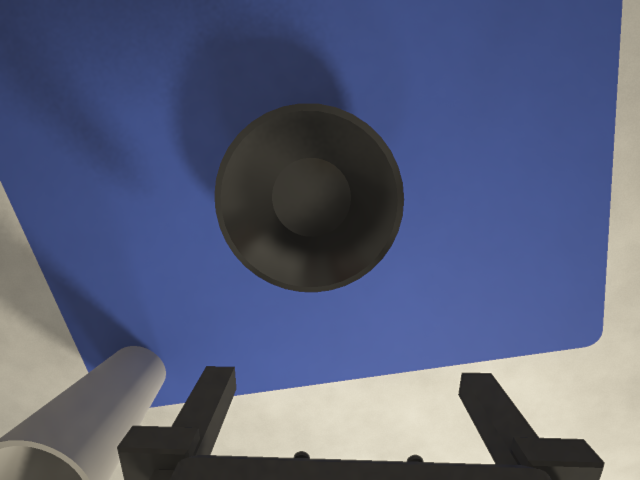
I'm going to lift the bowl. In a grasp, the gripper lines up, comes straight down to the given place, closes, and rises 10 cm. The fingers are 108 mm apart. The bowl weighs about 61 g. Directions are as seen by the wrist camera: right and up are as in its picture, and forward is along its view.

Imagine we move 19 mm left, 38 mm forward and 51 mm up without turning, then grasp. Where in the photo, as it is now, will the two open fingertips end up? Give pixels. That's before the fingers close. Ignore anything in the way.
(222, 265) and (398, 268)

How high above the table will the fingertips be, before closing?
23 mm

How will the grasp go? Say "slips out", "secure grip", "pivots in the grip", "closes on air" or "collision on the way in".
slips out
